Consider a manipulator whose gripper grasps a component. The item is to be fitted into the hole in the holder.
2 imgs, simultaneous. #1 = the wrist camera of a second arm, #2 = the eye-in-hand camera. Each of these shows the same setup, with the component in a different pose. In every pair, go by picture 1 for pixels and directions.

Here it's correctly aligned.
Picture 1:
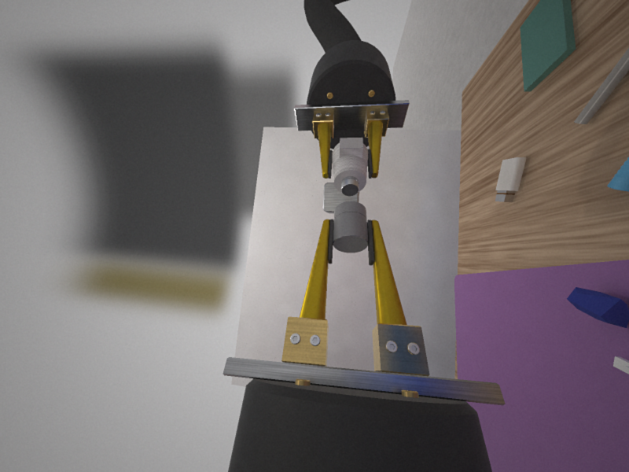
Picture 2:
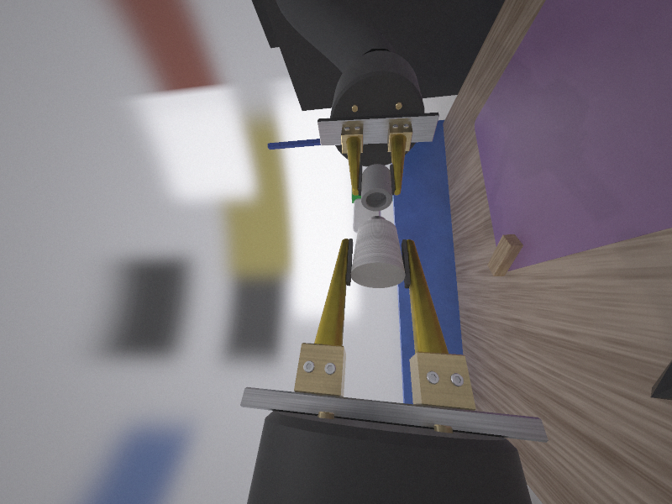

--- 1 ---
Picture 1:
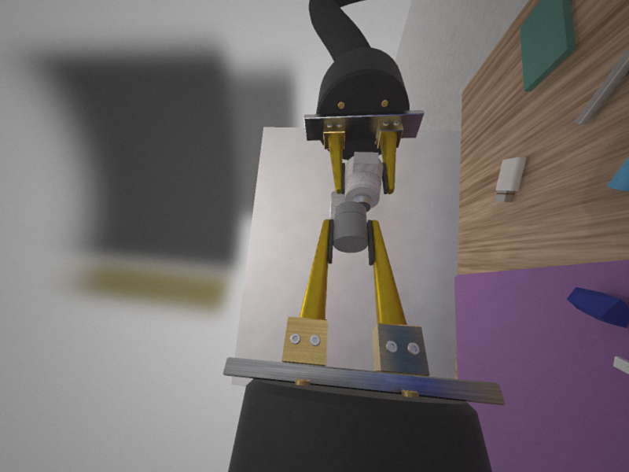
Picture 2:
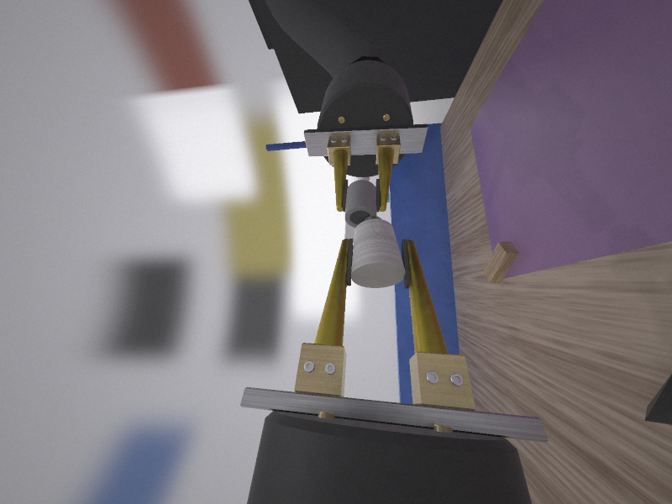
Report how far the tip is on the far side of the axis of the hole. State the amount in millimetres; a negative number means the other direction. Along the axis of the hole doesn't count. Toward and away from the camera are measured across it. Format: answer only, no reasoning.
2.2
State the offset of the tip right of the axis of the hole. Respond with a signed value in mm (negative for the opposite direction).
7.1
